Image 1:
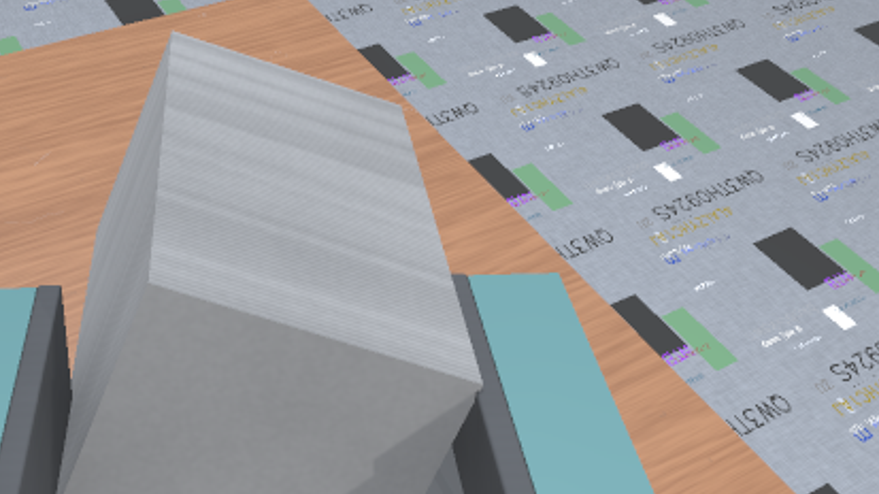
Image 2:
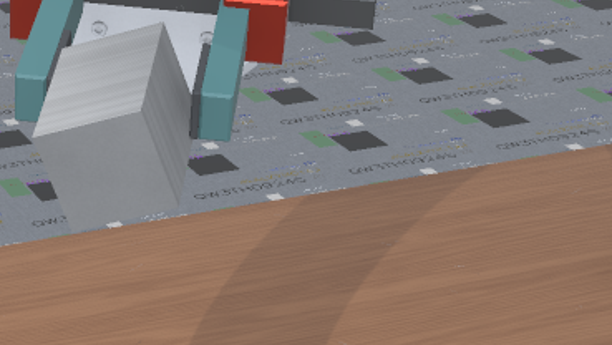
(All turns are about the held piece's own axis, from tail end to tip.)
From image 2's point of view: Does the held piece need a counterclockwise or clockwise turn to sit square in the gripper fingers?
Clockwise
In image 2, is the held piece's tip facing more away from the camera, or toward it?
Toward
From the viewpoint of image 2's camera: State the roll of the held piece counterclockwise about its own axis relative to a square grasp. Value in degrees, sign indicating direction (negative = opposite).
+22
